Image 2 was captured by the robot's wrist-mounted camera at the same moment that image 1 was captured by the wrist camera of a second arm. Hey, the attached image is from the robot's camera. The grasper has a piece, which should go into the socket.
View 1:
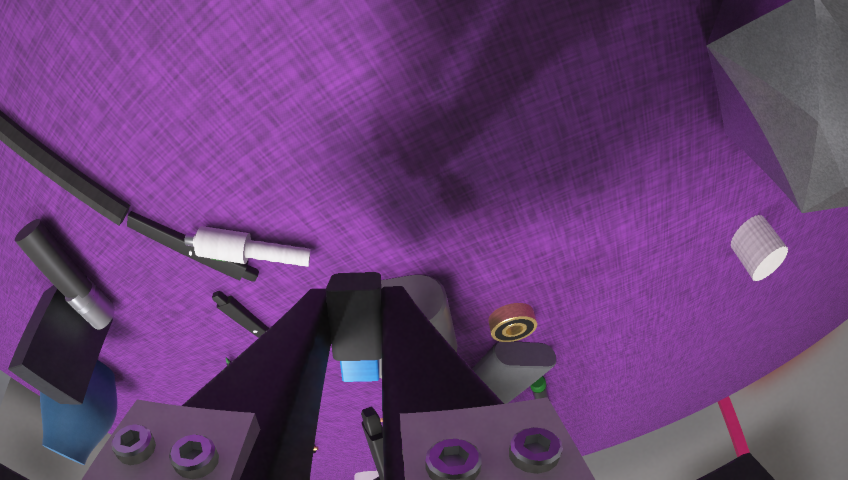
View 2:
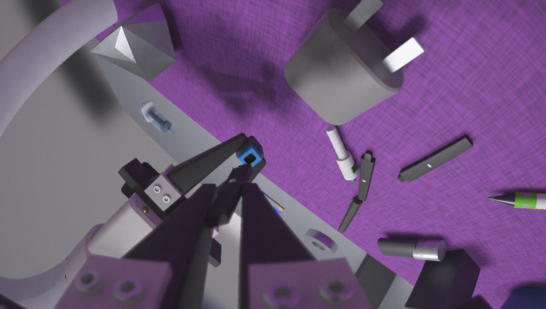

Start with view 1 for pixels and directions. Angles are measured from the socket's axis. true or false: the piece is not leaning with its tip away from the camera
false
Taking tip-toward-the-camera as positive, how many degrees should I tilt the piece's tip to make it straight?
3 degrees
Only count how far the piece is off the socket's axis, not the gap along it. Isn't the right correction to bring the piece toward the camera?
No
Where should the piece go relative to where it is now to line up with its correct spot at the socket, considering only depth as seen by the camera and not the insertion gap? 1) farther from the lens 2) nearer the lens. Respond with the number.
1
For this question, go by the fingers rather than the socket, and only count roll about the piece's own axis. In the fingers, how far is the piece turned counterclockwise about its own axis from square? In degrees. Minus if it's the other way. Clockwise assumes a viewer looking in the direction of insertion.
18
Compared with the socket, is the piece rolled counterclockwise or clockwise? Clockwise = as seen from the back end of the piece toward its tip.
clockwise
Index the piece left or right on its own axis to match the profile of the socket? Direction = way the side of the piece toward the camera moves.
left
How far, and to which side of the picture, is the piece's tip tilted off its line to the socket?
8° to the left
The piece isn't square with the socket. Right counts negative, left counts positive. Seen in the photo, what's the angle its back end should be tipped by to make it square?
8°
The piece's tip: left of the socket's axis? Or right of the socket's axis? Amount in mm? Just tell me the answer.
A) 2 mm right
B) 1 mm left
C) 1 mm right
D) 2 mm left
C
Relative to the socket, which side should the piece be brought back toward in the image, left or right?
Left
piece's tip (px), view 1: (369, 411)
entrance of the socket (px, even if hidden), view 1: (361, 371)
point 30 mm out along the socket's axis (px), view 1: (371, 455)
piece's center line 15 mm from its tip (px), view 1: (381, 453)
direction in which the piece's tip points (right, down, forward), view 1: [-0.15, -0.97, -0.19]
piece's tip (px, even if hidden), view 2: (244, 167)
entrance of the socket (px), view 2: (250, 159)
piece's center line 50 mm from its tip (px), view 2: (223, 208)
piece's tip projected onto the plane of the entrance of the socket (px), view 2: (244, 160)
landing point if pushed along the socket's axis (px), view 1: (365, 377)
